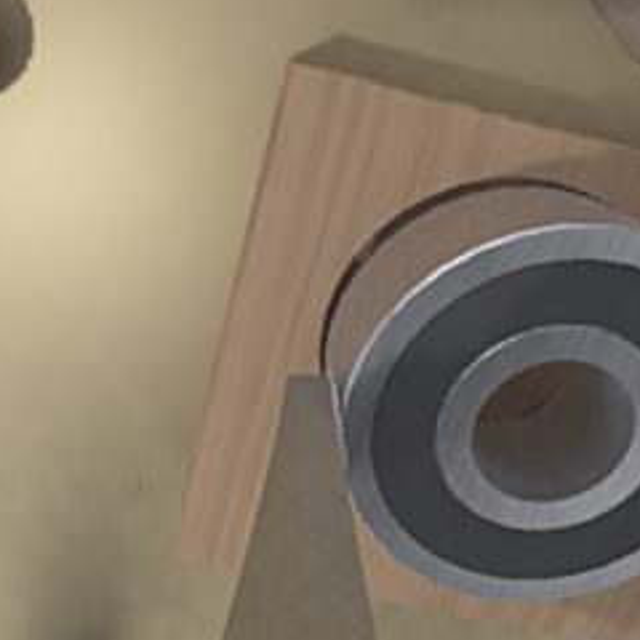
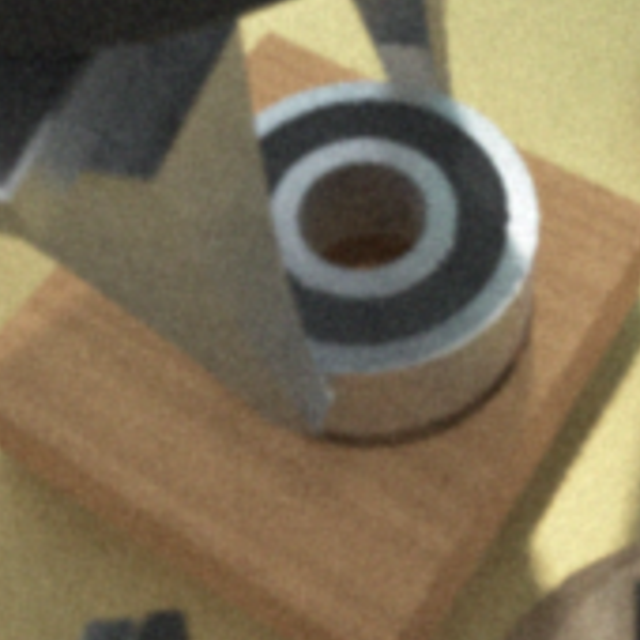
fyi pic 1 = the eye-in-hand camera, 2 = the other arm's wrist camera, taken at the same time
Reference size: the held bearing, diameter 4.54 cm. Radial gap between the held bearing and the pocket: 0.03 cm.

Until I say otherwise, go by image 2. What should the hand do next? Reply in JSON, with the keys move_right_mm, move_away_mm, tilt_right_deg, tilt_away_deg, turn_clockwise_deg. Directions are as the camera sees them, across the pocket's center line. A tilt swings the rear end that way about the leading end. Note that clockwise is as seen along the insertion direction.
{"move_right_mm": 0.1, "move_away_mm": 0.0, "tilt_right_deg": 0, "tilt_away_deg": 0, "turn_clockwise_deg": 0}
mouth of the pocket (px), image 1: (491, 350)
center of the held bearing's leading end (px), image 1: (501, 364)
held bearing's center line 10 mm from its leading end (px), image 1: (527, 399)
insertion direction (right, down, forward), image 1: [0.00, -0.37, 0.93]
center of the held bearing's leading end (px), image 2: (370, 284)
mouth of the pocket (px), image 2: (373, 299)
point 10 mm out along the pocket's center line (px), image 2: (369, 263)
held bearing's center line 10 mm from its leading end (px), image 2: (366, 247)
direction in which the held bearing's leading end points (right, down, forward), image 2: [0.06, 0.57, 0.82]
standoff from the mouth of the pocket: 4 mm
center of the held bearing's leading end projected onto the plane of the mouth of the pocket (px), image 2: (372, 299)
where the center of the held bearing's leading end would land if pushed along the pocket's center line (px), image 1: (491, 351)
